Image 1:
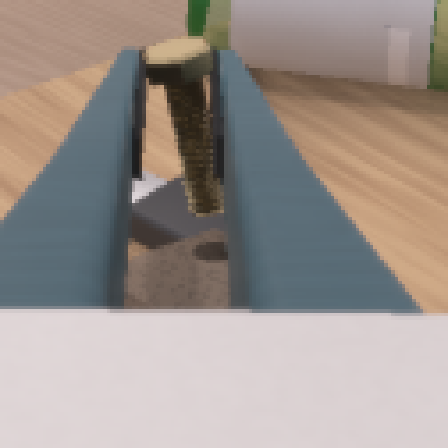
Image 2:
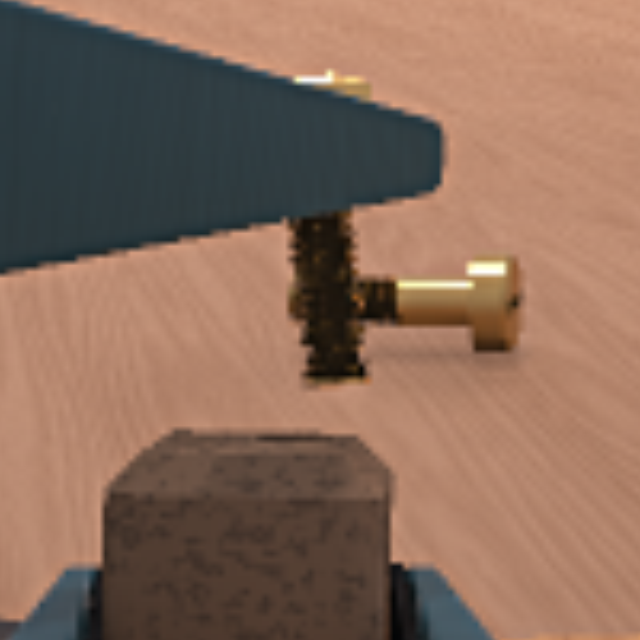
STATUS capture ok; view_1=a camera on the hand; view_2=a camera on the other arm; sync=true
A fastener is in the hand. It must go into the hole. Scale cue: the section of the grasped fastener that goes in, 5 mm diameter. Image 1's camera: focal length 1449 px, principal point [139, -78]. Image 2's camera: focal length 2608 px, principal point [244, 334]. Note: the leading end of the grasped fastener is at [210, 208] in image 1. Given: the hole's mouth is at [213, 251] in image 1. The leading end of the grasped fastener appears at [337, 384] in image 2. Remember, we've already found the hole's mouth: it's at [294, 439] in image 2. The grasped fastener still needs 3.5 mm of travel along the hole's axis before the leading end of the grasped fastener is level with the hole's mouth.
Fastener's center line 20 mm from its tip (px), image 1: [176, 53]
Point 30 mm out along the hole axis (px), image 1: [204, 7]
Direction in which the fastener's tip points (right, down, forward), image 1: [0.21, 0.96, 0.20]
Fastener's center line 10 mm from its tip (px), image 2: [321, 240]
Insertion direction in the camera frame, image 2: [-0.02, 1.00, 0.05]
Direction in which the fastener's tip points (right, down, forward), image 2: [0.11, 0.99, -0.06]
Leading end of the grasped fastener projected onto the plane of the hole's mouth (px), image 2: [336, 435]
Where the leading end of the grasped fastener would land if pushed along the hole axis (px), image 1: [211, 234]

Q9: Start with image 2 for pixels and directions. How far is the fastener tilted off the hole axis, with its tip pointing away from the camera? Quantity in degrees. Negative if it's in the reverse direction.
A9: -6

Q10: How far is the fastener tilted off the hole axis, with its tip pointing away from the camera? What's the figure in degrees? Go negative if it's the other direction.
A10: -6

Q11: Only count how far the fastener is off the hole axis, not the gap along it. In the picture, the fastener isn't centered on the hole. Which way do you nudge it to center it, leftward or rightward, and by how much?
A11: Leftward, 3 mm

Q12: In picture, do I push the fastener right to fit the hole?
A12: No

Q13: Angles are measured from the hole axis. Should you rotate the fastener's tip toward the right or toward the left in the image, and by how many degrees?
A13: Toward the left, 7°

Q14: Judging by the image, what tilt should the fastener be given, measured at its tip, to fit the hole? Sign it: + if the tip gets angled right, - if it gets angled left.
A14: -7°

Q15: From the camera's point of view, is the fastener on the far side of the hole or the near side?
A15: The far side

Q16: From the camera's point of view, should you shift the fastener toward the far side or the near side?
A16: The near side
